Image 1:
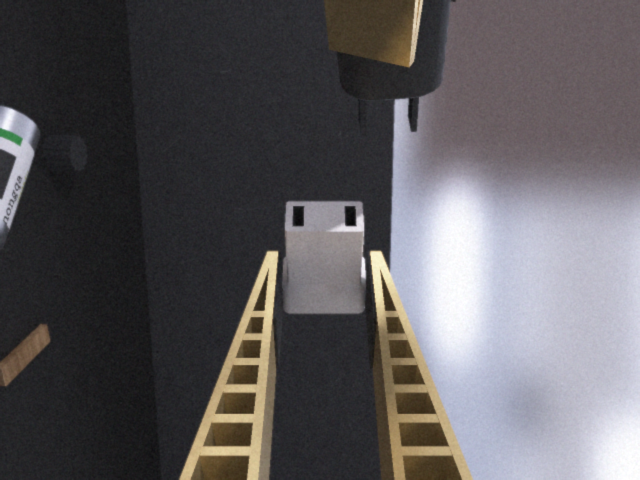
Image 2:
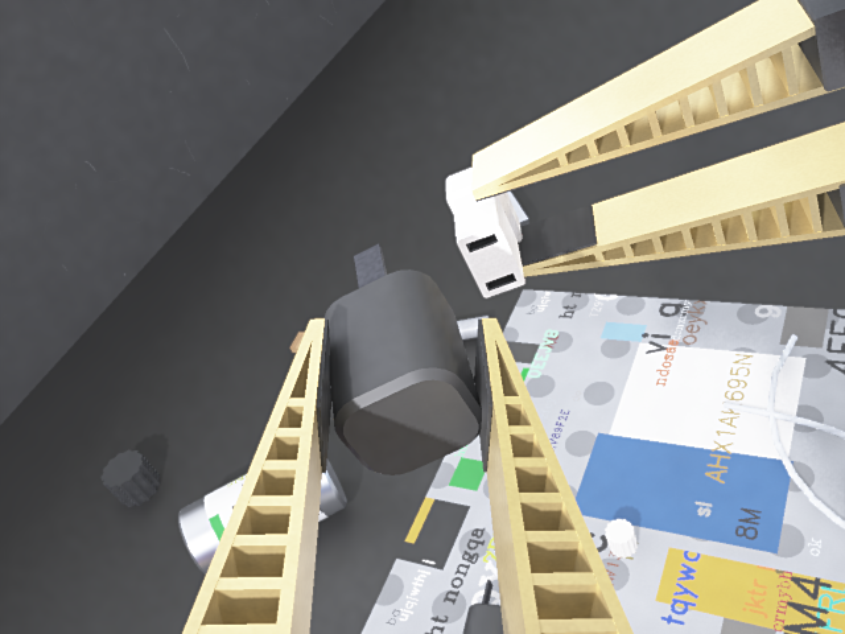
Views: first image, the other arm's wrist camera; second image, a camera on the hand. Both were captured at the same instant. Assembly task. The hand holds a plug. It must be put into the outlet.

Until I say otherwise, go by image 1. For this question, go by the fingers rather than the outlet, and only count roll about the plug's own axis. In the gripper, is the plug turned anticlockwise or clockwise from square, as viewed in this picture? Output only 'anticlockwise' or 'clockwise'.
anticlockwise

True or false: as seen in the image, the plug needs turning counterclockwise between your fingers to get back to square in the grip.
False

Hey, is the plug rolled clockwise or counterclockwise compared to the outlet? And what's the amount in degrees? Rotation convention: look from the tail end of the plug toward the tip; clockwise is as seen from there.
2° counterclockwise

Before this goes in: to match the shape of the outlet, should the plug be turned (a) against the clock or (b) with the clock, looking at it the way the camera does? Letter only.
b

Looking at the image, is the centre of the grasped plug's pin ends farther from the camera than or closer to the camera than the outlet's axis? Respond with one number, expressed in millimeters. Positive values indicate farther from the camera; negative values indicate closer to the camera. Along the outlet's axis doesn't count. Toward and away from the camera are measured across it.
23

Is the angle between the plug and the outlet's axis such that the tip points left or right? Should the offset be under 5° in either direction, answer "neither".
neither

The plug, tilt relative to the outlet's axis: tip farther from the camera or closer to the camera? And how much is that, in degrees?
7° farther

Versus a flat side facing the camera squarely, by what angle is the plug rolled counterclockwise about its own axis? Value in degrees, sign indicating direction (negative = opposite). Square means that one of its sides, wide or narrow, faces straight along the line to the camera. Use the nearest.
7

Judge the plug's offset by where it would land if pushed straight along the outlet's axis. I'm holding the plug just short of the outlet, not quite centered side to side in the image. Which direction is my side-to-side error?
Rightward.

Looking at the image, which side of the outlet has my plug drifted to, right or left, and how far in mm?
Right, 15 mm

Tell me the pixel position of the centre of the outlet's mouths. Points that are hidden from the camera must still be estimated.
(324, 216)

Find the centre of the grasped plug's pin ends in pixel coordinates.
(387, 126)

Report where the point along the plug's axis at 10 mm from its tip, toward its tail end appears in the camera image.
(388, 95)

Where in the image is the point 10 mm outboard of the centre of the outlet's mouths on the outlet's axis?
(324, 183)

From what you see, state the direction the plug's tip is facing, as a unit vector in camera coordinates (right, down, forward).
[0.06, 0.64, 0.77]

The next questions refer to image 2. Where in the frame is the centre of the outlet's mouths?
(491, 263)

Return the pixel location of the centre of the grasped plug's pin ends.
(380, 270)

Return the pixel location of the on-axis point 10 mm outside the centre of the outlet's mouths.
(495, 287)

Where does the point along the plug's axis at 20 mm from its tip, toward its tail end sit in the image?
(391, 326)

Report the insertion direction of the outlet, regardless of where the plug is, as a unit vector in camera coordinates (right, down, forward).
[-0.02, -0.62, 0.78]

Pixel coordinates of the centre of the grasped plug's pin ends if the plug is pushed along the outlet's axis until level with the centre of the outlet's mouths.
(381, 243)

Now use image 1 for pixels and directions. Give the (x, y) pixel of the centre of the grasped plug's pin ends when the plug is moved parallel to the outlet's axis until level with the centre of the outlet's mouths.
(384, 161)

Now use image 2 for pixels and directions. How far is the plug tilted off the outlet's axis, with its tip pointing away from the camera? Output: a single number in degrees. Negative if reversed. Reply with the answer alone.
-1
